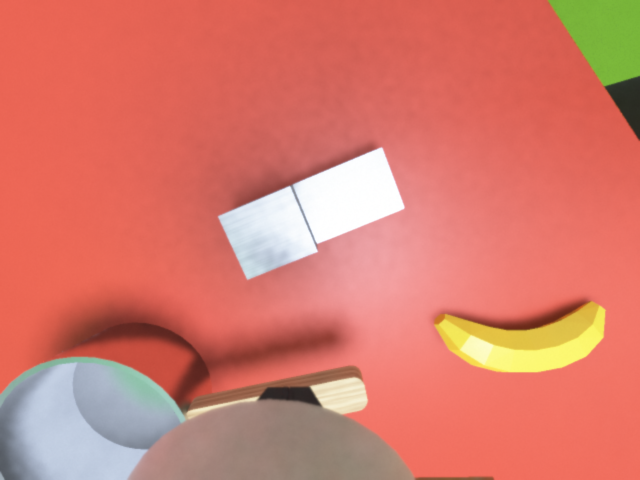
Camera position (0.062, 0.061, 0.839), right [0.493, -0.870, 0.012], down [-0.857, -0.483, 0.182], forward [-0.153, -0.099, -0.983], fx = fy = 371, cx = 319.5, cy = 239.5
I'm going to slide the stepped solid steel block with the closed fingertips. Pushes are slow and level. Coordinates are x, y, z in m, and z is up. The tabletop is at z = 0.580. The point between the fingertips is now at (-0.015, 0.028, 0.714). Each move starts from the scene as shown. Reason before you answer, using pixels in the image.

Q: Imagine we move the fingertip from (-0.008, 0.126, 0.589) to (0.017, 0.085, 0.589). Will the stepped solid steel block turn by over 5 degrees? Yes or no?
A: Center of mass: (299, 216)
Path: (180, 214) to (251, 213)
Looking along the push, its line passes 0.002 m left of the center of mass.
That leaves almost no lever to turn it.
Answer: No

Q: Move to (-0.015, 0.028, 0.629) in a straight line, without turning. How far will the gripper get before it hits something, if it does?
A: Path of the gripper's tip: (289, 400) to (299, 313)
Height above the table: 0.134 m to 0.049 m
Nothing is in the way.
Answer: All the way

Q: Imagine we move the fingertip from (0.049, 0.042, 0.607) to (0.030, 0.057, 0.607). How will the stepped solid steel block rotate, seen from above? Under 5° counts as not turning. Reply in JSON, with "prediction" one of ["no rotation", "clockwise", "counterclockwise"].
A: Center of mass: (299, 216)
Path: (330, 205) to (296, 219)
The line of the push goes through the center of mass.
That leaves almost no lever to turn it.
Answer: {"prediction": "no rotation"}

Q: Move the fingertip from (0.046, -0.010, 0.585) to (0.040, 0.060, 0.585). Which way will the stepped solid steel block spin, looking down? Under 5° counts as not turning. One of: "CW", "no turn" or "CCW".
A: Center of mass: (299, 216)
Path: (392, 243) to (301, 201)
Looking along the push, its line passes 0.009 m right of the center of mass.
Pushing on the right turns it counterclockwise.
Answer: CCW
